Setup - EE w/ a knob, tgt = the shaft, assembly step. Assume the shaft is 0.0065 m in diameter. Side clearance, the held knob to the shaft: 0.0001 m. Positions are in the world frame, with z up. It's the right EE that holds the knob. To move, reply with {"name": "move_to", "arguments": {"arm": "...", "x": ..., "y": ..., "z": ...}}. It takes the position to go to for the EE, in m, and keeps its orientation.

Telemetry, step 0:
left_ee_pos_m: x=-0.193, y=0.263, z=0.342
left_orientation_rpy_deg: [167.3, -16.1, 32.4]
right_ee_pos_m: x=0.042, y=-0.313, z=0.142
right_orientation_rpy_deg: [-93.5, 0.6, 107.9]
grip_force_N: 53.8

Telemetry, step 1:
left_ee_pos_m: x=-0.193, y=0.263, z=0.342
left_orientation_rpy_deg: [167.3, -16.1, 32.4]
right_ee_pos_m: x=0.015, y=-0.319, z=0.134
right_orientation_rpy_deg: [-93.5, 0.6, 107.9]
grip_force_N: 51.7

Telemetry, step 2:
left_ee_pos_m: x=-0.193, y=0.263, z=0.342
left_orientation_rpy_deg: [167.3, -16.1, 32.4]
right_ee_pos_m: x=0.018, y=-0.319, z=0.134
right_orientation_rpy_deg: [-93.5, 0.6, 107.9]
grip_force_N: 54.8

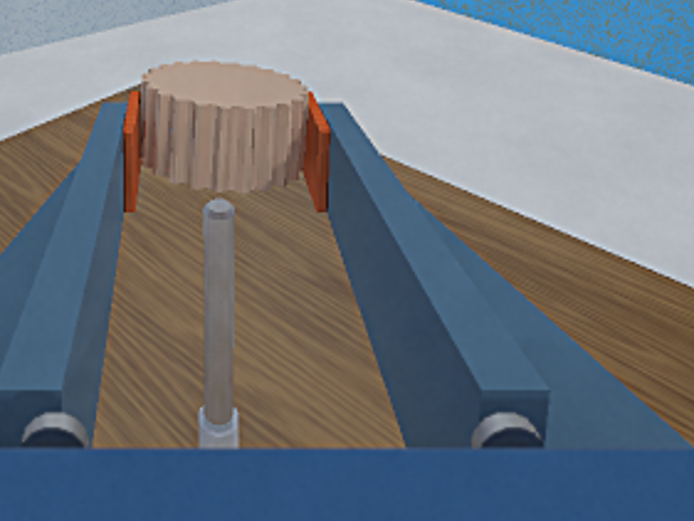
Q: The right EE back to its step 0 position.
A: {"name": "move_to", "arguments": {"arm": "right", "x": 0.042, "y": -0.313, "z": 0.142}}
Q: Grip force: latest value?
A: 54.8 N
